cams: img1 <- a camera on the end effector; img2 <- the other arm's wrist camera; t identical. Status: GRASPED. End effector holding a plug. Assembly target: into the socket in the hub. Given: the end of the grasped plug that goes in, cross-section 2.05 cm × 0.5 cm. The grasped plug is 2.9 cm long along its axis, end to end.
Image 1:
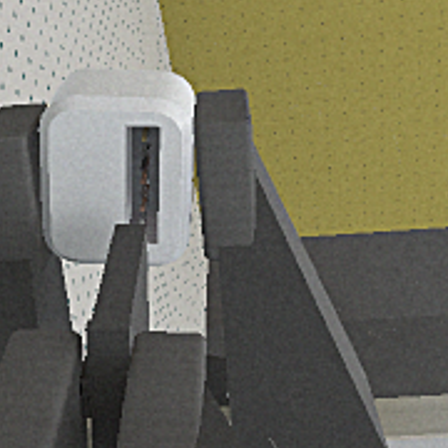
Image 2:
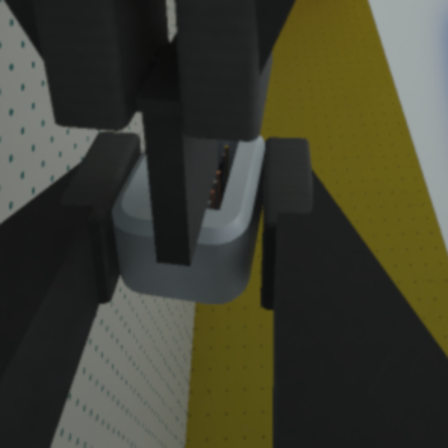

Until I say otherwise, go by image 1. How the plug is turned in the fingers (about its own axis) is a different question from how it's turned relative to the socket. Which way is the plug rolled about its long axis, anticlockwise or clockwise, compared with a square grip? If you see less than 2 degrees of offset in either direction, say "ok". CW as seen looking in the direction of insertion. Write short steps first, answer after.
Across its leading end, its midline runs from x=117, y=278 to x=148, y=278
Square in the fingers, that would run from x=117, y=278 to x=148, y=278
So it's rolled about 0°
So: ok
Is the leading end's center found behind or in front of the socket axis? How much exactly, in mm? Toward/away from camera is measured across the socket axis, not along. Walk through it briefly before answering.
Image 1: leading end at x=133, y=278, socket at x=142, y=185
Image 2: leading end at x=191, y=209, socket at x=218, y=166
Let g be the gap along the axis, d the offset away from image 1's camera, and s the offset to the right in image 1
s ≈ 1.4 mm
In image 1 it looks 15.1 mm out along the axis: 0.44 g + 0.9 d - 0.01 s = 15.1
In image 2 it looks -6.3 mm out along the axis: 0.74 g - 0.62 d - 0.27 s = -6.3
Solving: g = 4.3 mm, d = 14.7 mm
So: 14.7 mm behind
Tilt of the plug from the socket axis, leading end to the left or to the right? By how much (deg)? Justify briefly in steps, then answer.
Leading end at x=133, y=278
20 mm back along its center line: x=118, y=357
If it were straight, that would be at x=118, y=357
The difference has a component of 0.0 px to the left
At about 7.18 px/mm, that's 0.0 / 7.18 = 0.0 mm
Its back end leans asin(0.0 / 20) = 0° that way
So: 0 degrees
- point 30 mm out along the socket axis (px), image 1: x=120, y=290
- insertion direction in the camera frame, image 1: [0.02, -0.33, 0.94]
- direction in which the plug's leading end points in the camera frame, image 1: [0.02, -0.33, 0.94]
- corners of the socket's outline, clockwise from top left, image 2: x=216, y=130, x=241, y=132, x=219, y=210, x=188, y=206
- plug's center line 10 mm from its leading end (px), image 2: x=188, y=160
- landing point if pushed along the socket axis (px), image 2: x=192, y=228
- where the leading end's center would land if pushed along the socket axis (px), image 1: x=135, y=264
